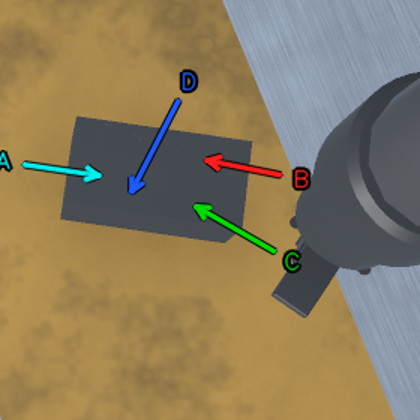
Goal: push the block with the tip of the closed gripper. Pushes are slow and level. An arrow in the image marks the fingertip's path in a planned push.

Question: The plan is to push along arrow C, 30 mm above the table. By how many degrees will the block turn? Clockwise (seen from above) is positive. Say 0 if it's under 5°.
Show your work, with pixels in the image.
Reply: The push goes from [274, 251] to [196, 206].
In the image, it goes mostly left.
The center of mass is at [152, 181].
The push's line passes through the center of mass.
Pushing left, through the center of mass, slides it with almost no turn.
Answer: 0
